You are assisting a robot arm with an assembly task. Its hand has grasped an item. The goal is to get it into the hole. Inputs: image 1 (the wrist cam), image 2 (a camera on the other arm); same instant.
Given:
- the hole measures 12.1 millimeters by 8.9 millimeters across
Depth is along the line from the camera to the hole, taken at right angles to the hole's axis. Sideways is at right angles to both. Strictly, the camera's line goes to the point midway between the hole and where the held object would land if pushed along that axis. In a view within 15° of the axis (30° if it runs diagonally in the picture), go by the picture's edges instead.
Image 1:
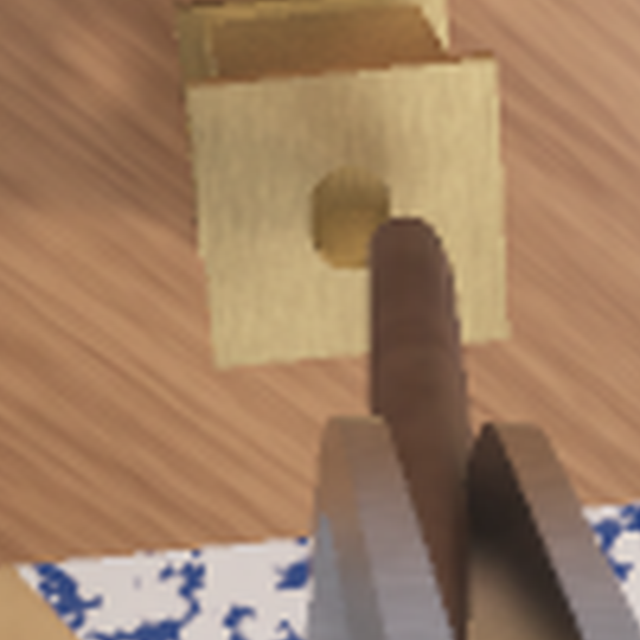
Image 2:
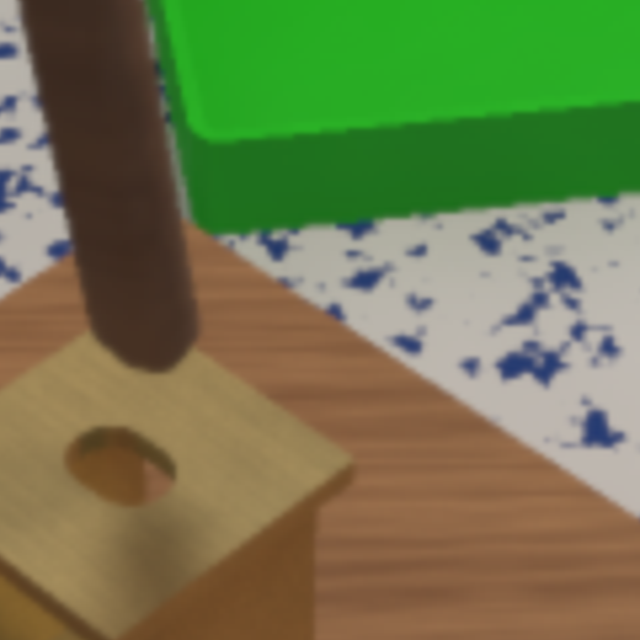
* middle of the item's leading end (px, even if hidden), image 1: (409, 252)
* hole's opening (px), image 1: (350, 218)
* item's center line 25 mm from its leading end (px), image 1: (416, 343)
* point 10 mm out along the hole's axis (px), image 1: (361, 250)
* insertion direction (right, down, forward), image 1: [0.03, -0.41, 0.91]
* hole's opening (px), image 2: (120, 465)
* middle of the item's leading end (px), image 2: (150, 353)
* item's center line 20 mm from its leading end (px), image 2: (121, 206)
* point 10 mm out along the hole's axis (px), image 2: (115, 393)
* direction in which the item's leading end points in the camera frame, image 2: [0.07, 0.63, 0.77]
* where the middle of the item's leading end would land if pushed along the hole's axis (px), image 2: (155, 440)
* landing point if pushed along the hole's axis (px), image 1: (394, 214)
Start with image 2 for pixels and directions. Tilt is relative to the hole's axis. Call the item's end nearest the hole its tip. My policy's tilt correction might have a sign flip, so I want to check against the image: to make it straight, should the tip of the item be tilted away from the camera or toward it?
The tip should be tilted toward the camera.
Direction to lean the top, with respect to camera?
Away from the camera.
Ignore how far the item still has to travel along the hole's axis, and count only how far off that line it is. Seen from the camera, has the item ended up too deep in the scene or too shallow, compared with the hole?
Too deep
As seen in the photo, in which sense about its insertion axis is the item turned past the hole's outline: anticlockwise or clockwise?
anticlockwise
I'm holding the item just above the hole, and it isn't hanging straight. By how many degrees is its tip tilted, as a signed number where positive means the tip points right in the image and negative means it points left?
6°
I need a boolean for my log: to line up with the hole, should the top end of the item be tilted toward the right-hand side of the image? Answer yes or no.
yes
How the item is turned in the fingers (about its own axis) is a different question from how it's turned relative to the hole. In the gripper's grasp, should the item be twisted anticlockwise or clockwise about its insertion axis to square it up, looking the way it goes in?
Clockwise
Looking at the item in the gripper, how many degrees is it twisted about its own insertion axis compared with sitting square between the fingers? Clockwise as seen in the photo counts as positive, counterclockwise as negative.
-27°
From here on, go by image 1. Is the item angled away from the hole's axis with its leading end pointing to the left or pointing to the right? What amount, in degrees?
6° right
